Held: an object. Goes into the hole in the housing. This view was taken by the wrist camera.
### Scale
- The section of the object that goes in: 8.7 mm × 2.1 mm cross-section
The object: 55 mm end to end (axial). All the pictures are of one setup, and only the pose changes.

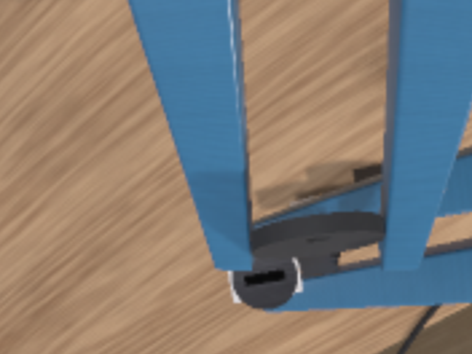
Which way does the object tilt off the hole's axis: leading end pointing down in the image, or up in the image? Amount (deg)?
Down, 15.0 degrees

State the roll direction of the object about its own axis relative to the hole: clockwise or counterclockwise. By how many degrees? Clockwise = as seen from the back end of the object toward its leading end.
Clockwise, 1.5 degrees

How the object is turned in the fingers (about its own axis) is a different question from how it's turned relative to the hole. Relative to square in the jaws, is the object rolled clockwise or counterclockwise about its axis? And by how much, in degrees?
Counterclockwise, 7.4 degrees
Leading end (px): (321, 269)

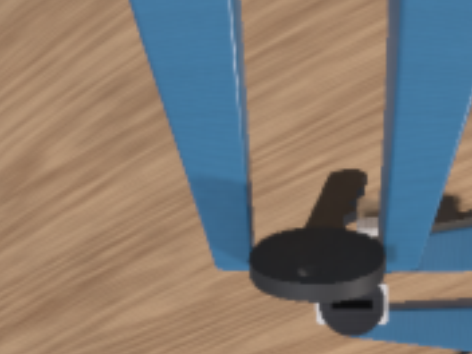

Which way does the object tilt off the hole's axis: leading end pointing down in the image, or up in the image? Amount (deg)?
Up, 18.1 degrees

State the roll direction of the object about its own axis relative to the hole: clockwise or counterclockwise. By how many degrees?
0.0 degrees

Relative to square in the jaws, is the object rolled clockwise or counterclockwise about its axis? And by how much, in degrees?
Counterclockwise, 1.8 degrees
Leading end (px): (352, 173)

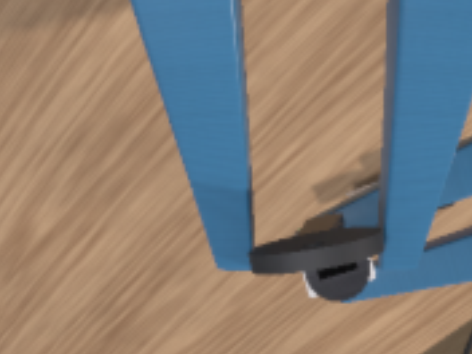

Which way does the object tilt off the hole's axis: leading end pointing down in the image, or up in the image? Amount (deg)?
Up, 1.8 degrees

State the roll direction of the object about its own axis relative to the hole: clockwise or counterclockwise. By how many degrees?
Clockwise, 7.3 degrees

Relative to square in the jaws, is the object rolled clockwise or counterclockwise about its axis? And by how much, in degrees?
Counterclockwise, 9.9 degrees
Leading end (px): (328, 219)

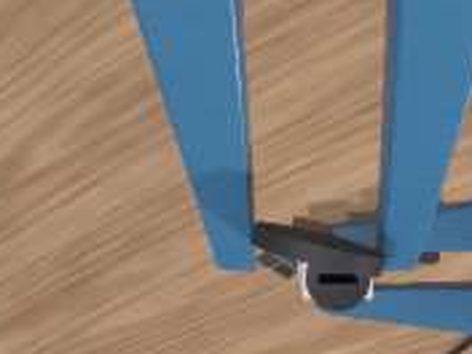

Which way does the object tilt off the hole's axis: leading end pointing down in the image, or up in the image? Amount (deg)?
Up, 1.8 degrees

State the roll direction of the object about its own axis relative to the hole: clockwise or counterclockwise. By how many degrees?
Clockwise, 13.7 degrees

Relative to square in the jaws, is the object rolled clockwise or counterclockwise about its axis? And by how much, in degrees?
Clockwise, 14.2 degrees
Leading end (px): (312, 224)

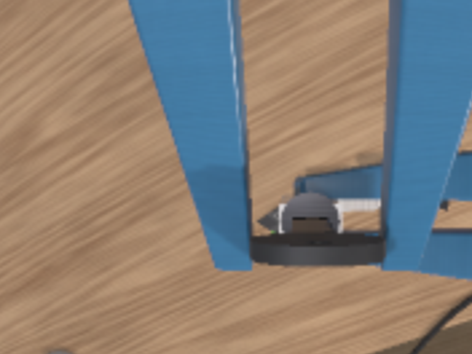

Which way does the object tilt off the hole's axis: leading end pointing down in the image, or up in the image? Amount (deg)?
Up, 0.1 degrees

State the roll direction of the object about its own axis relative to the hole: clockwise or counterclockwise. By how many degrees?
0.0 degrees

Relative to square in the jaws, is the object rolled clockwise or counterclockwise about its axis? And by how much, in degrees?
0.0 degrees
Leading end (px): (312, 224)

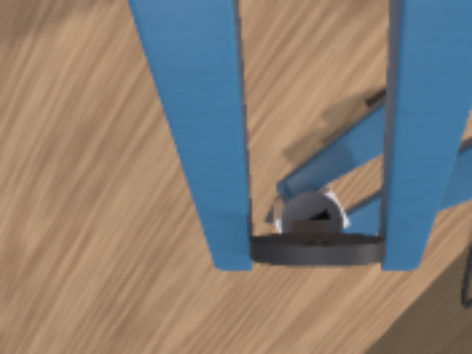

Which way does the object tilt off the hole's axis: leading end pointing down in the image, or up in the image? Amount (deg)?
Down, 2.2 degrees

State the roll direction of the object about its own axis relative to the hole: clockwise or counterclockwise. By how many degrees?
Clockwise, 28.1 degrees

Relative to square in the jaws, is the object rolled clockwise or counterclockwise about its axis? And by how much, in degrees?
0.0 degrees
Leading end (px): (311, 224)

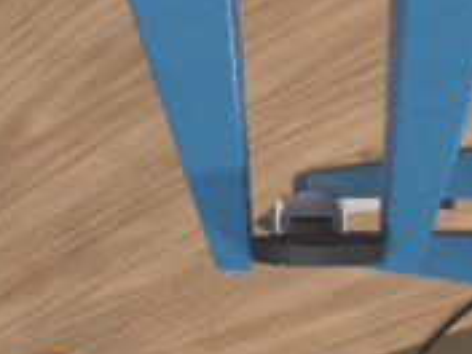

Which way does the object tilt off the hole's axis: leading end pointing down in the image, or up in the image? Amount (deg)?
Up, 0.1 degrees

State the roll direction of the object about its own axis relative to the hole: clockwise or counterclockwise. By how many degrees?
0.0 degrees

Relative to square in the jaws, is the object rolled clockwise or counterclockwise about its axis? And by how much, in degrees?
0.0 degrees
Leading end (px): (311, 224)
